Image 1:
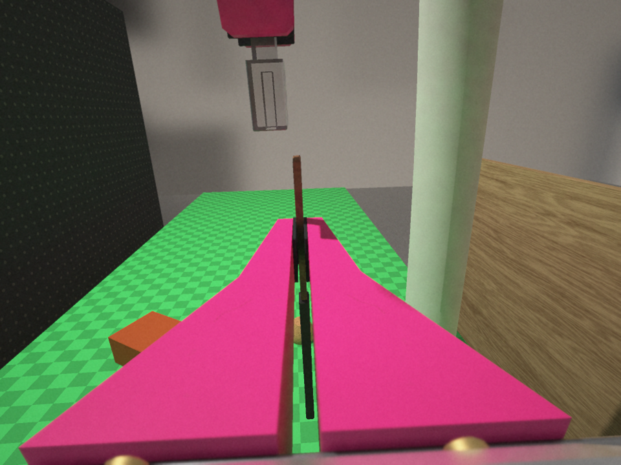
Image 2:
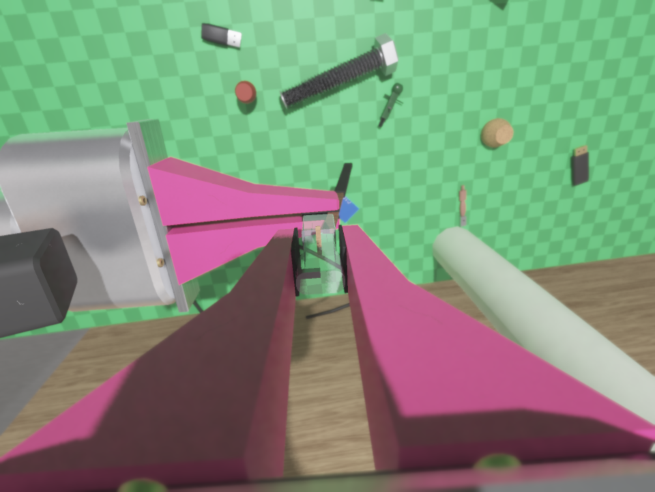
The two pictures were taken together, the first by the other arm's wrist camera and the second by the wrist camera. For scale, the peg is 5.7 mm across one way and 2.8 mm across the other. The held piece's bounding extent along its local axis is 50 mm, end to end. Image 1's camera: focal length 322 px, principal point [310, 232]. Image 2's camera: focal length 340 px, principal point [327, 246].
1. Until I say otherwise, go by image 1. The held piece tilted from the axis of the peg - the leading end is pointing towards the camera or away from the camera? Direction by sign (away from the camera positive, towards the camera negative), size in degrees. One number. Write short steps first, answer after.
If it were straight, the held piece would be seen about 75° from end-on
It's seen about 84° from end-on
Its tail end leans 84 - 75 = 9° away from the camera, so its leading end points towards the camera
Answer: -9
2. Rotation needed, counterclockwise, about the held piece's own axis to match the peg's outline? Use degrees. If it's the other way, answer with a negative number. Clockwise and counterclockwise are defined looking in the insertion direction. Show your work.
Across its leading end, its midline runs from [255, 129] to [288, 127]
Matched to the peg, that would run from [255, 129] to [288, 127]
So it's rolled about 0°
Answer: 0
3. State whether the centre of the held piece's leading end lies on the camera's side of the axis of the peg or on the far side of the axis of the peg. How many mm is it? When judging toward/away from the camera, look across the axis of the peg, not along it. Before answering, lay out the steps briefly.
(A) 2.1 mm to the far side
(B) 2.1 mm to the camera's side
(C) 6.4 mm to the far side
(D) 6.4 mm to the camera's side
Image 1: leading end at [271, 128], peg at [296, 157]
Image 2: leading end at [318, 225], peg at [328, 231]
Let g be the gap along the axis, d the offset away from image 1's camera, and s the offset to the right in image 1
s ≈ -7.3 mm
In image 1 it looks 9.2 mm out along the axis: 0.94 g + 0.33 d + 0.01 s = 9.2
In image 2 it looks -4.7 mm across the axis (right is positive): 0.93 d + 0.37 s = -4.7
Solving: g = 10.6 mm, d = -2.1 mm
Answer: B
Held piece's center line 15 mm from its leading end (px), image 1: [267, 74]
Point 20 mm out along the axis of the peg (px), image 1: [293, 93]
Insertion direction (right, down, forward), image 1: [0.03, 0.84, 0.54]
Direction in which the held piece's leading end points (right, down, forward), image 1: [0.04, 0.91, 0.41]
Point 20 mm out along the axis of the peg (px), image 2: [322, 249]
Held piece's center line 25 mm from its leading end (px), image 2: [319, 248]
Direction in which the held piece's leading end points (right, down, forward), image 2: [-0.03, -0.40, 0.92]
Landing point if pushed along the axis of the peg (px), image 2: [322, 217]
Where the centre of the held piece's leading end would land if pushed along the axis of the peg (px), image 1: [274, 161]
